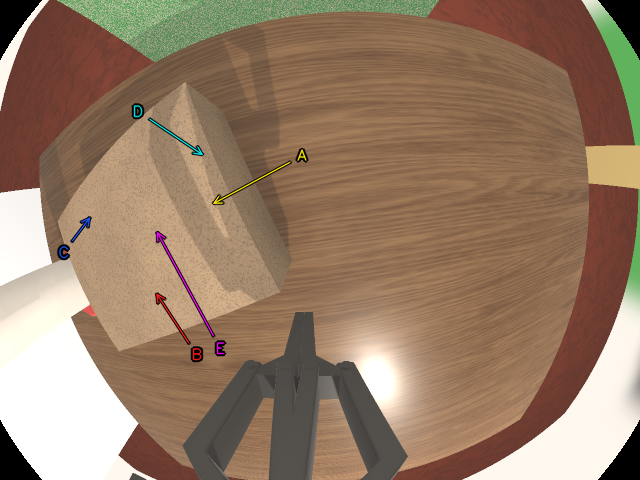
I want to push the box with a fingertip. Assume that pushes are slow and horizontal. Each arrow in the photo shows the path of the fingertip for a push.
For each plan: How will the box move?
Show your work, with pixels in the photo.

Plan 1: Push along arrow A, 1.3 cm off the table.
Center of mass: [150, 238]
Path: [290, 162] to [213, 203]
Looking along the push, its line passes 0.1 cm left of the center of mass.
That leaves almost no lever to turn it.
Answer: It slides along with almost no turn.
